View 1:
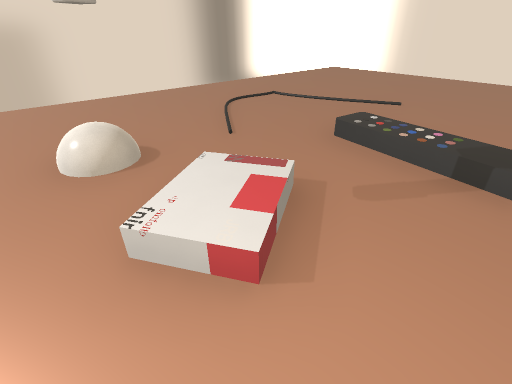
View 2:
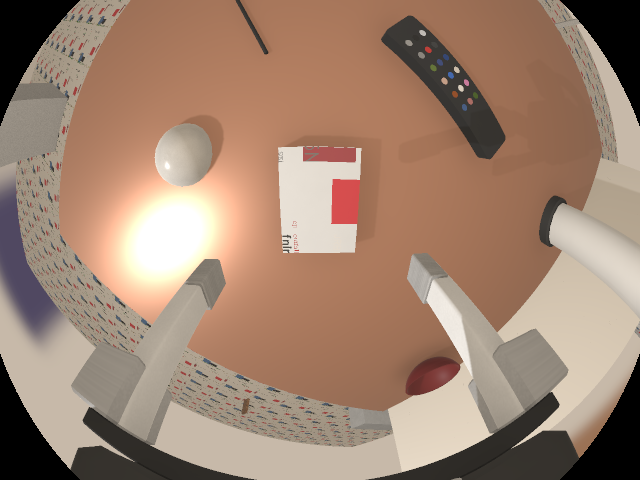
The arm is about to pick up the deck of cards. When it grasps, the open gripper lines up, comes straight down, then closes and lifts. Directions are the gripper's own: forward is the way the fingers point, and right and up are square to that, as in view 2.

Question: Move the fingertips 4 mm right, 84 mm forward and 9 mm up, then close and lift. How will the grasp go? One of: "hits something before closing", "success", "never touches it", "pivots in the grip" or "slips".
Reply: never touches it

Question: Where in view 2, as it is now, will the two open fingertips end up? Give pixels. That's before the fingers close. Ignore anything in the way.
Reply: (263, 209) and (375, 206)
